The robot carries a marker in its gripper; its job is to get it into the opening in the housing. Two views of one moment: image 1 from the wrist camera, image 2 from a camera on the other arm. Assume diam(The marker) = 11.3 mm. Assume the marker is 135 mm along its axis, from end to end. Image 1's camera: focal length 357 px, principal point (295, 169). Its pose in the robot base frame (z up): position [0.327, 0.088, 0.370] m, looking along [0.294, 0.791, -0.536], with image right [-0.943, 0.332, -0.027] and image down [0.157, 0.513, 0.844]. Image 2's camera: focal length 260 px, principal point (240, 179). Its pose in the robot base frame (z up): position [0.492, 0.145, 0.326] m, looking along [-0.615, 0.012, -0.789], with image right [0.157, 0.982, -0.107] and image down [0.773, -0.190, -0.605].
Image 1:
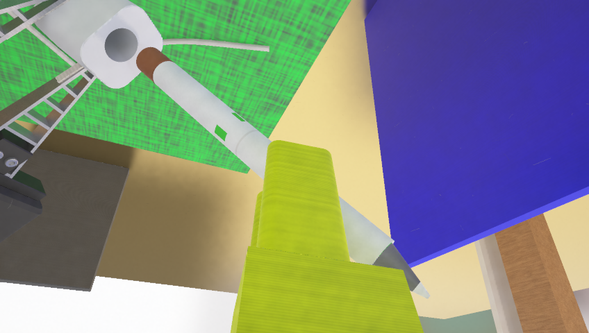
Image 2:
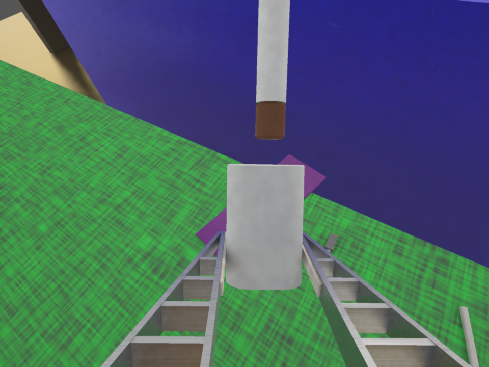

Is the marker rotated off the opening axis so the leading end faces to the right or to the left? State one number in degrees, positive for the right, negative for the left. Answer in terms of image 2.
-1
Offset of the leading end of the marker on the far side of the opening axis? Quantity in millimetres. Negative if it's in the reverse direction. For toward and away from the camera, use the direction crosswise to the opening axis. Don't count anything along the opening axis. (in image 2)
3.4
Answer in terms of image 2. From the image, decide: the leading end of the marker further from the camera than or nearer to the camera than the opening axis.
Further
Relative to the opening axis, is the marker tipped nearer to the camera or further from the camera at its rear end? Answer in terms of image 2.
Nearer
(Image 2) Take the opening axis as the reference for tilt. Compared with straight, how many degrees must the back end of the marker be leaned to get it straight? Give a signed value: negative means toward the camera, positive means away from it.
+4°
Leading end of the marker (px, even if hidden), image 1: (148, 59)
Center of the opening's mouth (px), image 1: (121, 45)
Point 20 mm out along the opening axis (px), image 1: (150, 65)
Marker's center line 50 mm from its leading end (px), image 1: (223, 123)
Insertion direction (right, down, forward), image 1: [-0.75, -0.53, 0.40]
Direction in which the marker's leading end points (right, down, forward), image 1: [-0.70, -0.58, 0.41]
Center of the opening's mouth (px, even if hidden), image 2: (257, 164)
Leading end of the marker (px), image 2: (269, 139)
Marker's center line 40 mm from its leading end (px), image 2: (273, 30)
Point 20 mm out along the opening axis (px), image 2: (258, 111)
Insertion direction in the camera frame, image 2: [-0.02, 1.00, 0.05]
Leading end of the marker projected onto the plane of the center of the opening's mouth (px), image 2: (269, 165)
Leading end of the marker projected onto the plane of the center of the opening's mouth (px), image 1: (134, 49)
